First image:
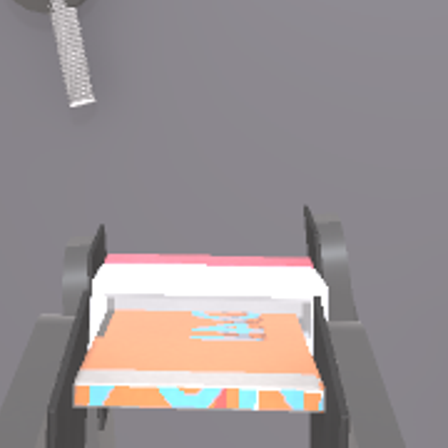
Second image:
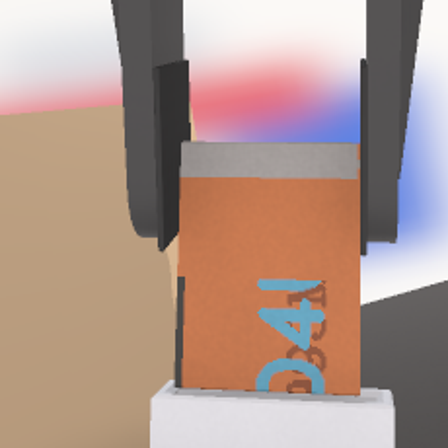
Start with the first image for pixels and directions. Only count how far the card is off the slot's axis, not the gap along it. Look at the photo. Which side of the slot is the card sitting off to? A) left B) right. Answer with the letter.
A
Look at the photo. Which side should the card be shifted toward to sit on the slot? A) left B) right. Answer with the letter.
B
